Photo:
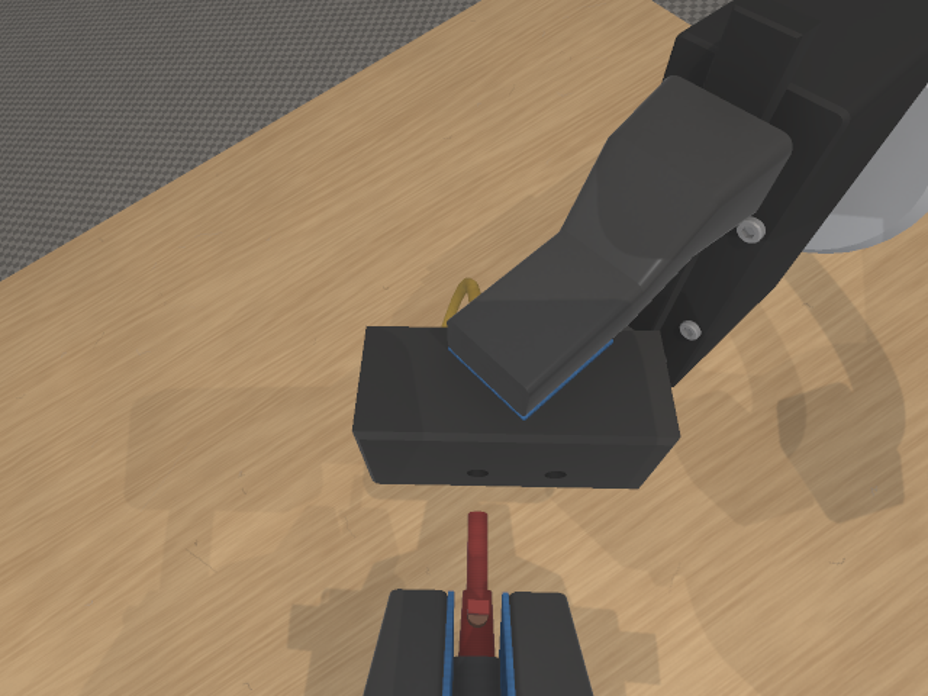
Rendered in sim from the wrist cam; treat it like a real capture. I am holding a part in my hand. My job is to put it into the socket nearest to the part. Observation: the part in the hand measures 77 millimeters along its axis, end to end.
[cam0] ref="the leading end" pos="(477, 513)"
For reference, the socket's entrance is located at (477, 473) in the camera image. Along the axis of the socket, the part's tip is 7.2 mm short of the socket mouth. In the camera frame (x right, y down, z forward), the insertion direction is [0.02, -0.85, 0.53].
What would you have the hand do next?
Shift the part 0.8 mm to the near side. Then push it straight in.
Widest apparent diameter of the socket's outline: 22 px
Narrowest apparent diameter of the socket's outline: 8 px
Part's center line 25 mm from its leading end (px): (476, 676)
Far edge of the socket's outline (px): (477, 477)
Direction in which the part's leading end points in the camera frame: [0.02, -0.85, 0.53]
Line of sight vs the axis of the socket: 70 degrees
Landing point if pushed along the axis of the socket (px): (478, 474)
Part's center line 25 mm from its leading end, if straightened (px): (476, 676)
